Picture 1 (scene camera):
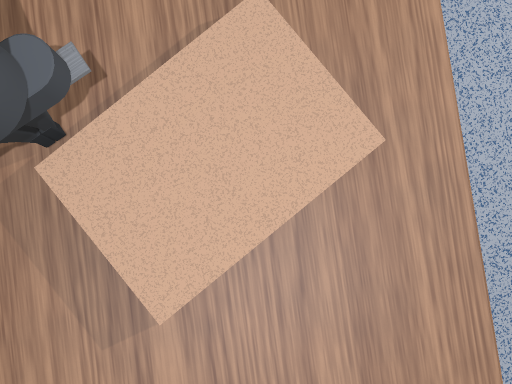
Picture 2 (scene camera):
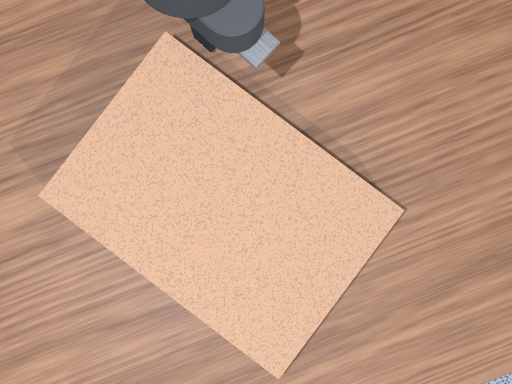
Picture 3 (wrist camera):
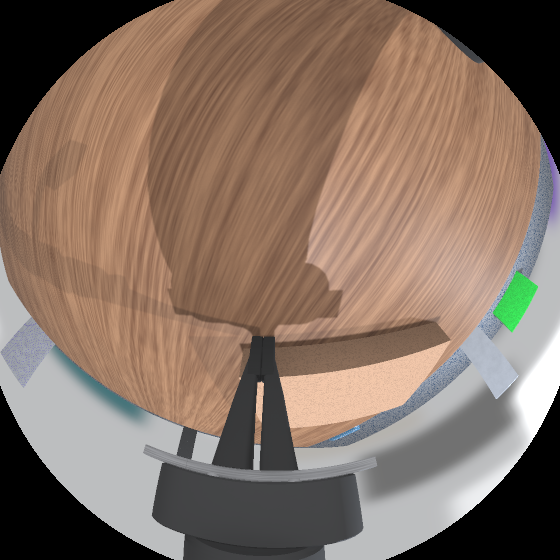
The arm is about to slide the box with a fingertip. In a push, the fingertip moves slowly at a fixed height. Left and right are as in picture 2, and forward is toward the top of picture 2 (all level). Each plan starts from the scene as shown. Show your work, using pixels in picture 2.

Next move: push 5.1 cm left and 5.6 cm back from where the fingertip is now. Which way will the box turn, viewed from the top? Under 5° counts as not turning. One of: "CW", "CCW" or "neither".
Center of mass: (222, 203)
Path: (207, 39) to (135, 117)
Looking along the push, its line passes 8.7 cm right of the center of mass.
Pushing on the right turns it counterclockwise.
Answer: CCW

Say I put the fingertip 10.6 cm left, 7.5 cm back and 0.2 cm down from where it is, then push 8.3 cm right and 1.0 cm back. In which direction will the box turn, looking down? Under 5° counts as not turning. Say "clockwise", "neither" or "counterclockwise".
Center of mass: (222, 203)
Path: (56, 145) to (173, 159)
Looking along the push, its line passes 2.7 cm left of the center of mass.
Pushing on the left turns it clockwise.
Answer: clockwise

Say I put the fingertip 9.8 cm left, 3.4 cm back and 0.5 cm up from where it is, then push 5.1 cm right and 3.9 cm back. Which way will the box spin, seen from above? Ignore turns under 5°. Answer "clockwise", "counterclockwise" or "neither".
Center of mass: (222, 203)
Path: (66, 85) to (139, 140)
The line of the push goes through the center of mass.
That leaves almost no lever to turn it.
Answer: neither

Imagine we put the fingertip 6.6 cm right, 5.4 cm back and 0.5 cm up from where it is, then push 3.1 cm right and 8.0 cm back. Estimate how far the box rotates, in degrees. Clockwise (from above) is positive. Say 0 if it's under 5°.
Center of mass: (222, 203)
Path: (300, 113) to (346, 228)
Looking along the push, its line passes 7.4 cm left of the center of mass.
Pushing on the left turns it clockwise.
Answer: 17

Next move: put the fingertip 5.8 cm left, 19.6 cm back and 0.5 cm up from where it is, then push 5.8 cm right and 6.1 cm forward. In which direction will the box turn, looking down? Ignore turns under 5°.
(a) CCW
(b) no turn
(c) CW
Center of mass: (222, 203)
Path: (120, 319) to (204, 230)
Looking along the push, its line passes 0.3 cm right of the center of mass.
That leaves almost no lever to turn it.
Answer: b

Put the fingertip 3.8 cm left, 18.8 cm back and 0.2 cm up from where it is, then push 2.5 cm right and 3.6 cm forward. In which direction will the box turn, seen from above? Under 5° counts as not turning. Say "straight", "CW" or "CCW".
Center of mass: (222, 203)
Path: (150, 306) to (186, 254)
Looking along the push, its line passes 0.1 cm left of the center of mass.
That leaves almost no lever to turn it.
Answer: straight
